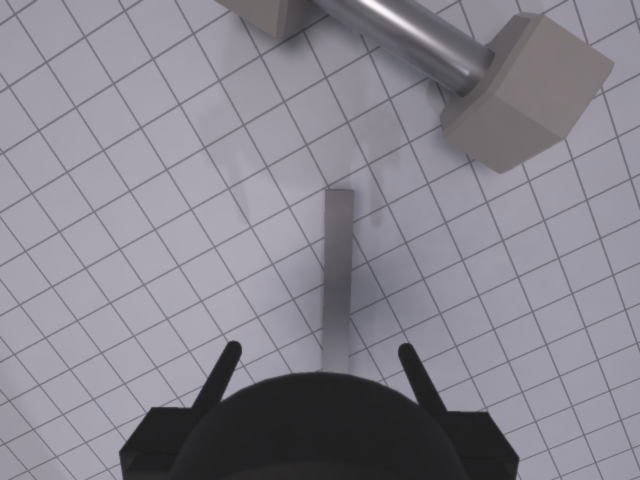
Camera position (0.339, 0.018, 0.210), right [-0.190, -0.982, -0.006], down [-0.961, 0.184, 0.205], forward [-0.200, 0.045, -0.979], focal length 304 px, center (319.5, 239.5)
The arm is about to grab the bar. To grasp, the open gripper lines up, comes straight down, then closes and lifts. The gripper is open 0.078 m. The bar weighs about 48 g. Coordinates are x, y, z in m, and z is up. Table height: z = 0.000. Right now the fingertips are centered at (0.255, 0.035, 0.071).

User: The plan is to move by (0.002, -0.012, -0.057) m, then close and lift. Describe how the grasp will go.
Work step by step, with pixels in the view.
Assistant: Open fingertips: (279, 297) and (393, 298)
Their height above the table: 0.014 m
Way in: clear.
The fingers overlap it by 0.007 m from their tips.
Width at the pads: 0.017 m
Once gripped, the pads press on it head-on.
Weight: about 48 g
Center of mass: (336, 294), 0.001 m horizontally from the middle of where it's gripped
The pads can hold that.
Answer: It's held firmly, and lifts cleanly.
